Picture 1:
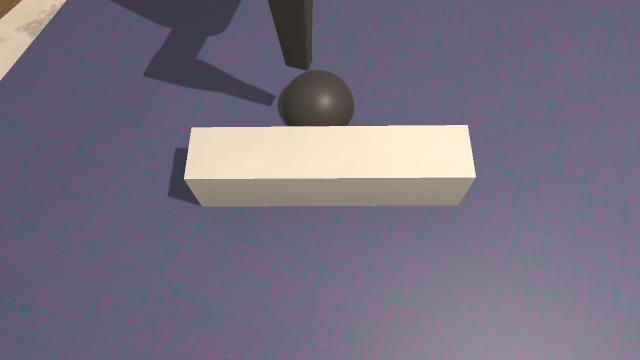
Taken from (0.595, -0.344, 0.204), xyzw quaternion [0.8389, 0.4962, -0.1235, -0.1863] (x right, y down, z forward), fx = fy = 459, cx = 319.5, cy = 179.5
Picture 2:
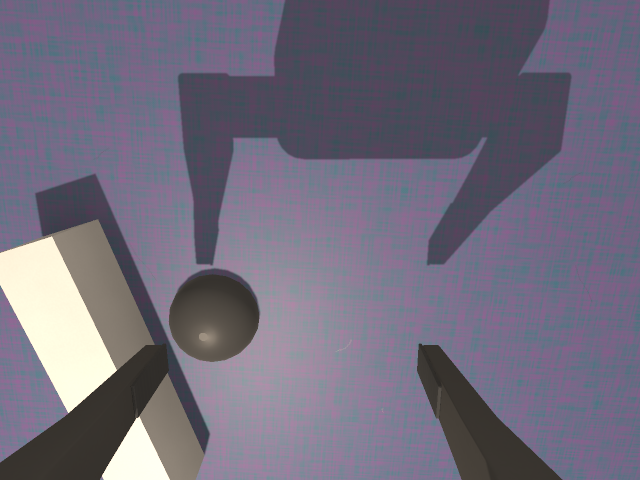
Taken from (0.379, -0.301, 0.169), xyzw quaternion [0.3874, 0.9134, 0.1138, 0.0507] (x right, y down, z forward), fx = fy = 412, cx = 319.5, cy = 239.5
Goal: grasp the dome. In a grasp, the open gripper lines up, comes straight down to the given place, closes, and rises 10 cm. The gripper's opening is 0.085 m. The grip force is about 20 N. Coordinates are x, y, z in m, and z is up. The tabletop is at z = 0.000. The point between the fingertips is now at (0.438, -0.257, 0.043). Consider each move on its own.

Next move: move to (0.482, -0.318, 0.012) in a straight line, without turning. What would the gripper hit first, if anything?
The bar

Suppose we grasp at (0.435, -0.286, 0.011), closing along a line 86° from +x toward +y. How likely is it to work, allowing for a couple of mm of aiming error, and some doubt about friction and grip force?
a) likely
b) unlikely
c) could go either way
b

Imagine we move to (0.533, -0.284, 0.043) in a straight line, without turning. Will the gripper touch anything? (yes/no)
no
